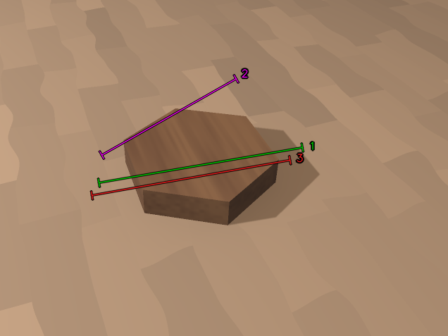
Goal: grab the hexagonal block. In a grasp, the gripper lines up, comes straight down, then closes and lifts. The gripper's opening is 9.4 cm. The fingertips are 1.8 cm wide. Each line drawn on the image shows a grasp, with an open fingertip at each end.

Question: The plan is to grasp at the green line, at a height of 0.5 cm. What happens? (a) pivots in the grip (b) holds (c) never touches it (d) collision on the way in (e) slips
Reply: b
